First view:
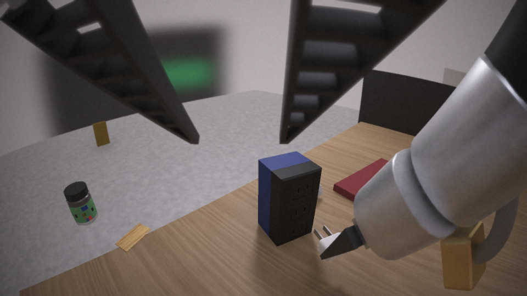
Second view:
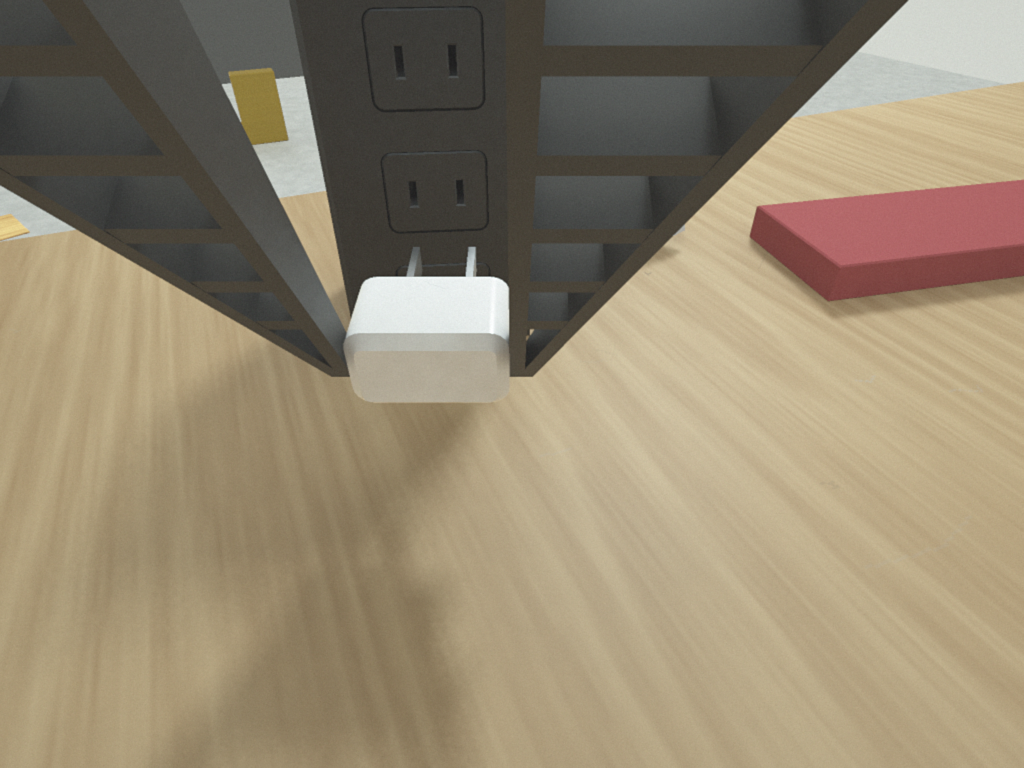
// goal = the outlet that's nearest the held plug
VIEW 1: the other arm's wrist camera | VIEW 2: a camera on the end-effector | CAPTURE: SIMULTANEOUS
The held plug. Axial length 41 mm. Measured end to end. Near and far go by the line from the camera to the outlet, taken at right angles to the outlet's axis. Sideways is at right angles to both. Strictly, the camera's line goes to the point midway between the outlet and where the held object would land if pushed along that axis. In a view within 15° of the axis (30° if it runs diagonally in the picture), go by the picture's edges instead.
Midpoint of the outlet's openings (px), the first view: [300, 211]
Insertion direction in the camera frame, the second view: [-0.09, -0.62, 0.78]
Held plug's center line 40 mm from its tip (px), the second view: [428, 373]
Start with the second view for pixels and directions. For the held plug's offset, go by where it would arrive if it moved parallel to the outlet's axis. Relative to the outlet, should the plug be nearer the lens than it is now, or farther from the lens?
Nearer
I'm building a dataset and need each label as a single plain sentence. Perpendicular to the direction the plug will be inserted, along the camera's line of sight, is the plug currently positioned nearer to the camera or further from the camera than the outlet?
It is positioned further from the camera.
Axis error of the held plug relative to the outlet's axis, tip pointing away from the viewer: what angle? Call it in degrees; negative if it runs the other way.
-5
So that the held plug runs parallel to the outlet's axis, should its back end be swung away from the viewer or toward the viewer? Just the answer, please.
Toward
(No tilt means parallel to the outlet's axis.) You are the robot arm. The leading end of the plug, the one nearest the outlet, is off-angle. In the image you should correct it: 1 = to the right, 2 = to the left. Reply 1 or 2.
2
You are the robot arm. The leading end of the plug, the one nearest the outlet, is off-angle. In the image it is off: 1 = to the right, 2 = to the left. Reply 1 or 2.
1
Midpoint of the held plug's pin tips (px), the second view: [445, 258]
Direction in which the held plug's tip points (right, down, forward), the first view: [-0.40, -0.44, 0.80]
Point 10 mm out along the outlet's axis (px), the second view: [436, 207]
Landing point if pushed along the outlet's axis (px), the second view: [445, 202]
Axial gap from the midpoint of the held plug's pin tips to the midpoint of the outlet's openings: 34 mm
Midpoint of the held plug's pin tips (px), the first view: [319, 228]
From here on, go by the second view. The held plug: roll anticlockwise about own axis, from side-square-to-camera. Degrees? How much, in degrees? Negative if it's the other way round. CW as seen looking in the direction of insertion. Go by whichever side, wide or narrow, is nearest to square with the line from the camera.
11
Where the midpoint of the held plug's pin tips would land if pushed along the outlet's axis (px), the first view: [301, 212]
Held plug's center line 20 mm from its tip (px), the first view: [328, 240]
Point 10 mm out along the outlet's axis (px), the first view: [305, 215]
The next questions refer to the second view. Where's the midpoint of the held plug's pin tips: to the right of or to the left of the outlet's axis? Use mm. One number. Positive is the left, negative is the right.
-2
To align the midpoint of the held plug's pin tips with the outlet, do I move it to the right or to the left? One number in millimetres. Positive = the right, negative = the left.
-2
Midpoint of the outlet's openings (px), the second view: [436, 193]
